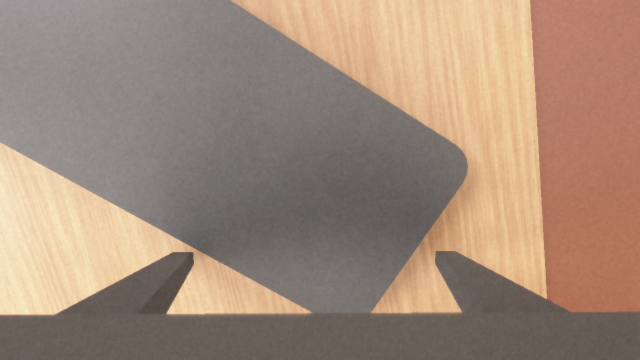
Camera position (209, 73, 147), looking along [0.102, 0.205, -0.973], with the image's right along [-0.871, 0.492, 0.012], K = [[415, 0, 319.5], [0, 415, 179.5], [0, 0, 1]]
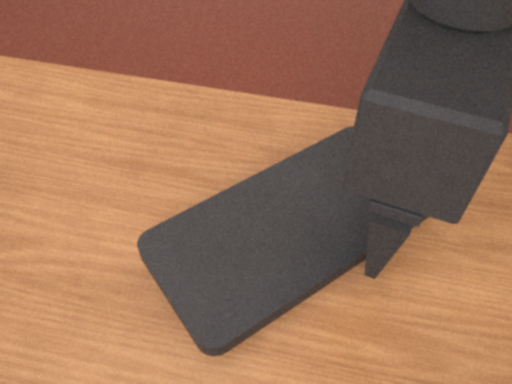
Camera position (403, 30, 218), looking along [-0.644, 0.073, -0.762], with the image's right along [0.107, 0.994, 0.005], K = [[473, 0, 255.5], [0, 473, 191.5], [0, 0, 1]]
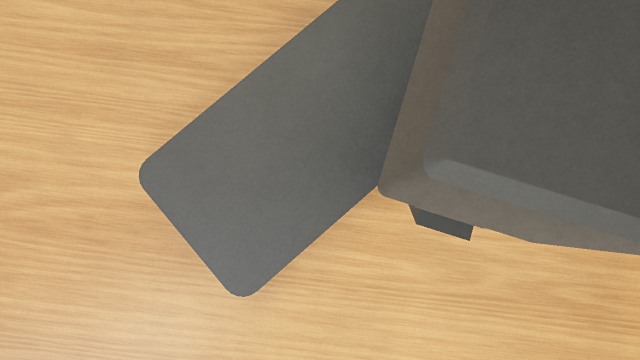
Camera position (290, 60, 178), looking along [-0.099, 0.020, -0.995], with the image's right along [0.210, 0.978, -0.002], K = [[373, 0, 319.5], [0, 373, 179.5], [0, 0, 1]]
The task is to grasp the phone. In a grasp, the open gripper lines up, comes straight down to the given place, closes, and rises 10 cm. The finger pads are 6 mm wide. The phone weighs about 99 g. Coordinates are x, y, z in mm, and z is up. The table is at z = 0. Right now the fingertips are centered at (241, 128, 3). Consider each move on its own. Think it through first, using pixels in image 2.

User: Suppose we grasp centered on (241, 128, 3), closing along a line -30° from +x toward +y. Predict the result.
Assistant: Open fingertips: (372, 267) and (407, 156)
Their height above the table: 3 mm
Way in: clear.
The fingers overlap it by 7 mm from their tips.
They meet a corner or a slope.
That's too steep for friction to hold.
Answer: It slips out as the fingers close.

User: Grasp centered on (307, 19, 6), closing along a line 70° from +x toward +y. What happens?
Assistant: Open fingertips: (119, 309) and (302, 352)
Their height above the table: 6 mm
Way in: clear.
The fingers overlap it by 4 mm from their tips.
They meet a corner or a slope.
That's too steep for friction to hold.
Answer: It slips out as the fingers close.

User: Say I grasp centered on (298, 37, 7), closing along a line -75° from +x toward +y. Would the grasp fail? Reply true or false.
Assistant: Open fingertips: (155, 341) and (329, 279)
Their height above the table: 7 mm
Way in: a finger hits the phone at (327, 272).
Answer: true
